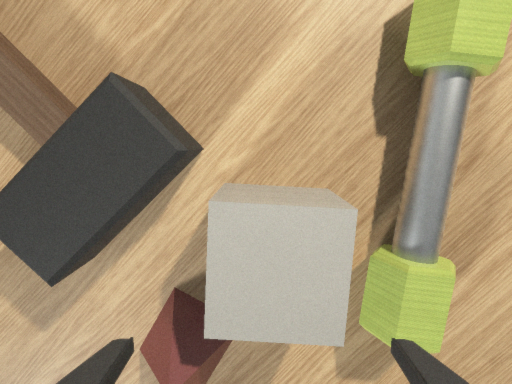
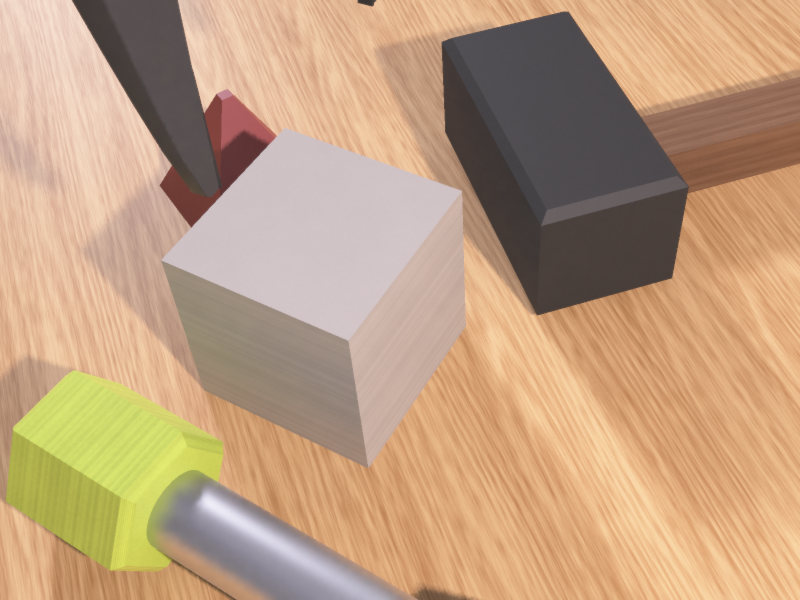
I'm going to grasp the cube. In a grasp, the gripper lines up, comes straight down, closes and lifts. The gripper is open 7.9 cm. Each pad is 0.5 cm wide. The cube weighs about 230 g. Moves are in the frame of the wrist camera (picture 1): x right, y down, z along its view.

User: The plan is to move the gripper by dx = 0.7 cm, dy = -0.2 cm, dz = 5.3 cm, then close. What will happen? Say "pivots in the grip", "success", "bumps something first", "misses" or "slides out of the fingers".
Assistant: success

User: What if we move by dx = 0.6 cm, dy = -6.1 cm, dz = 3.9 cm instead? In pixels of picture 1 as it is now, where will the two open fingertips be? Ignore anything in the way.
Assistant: (181, 160) and (366, 159)

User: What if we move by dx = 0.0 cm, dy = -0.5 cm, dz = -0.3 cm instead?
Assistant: (131, 332) and (394, 332)
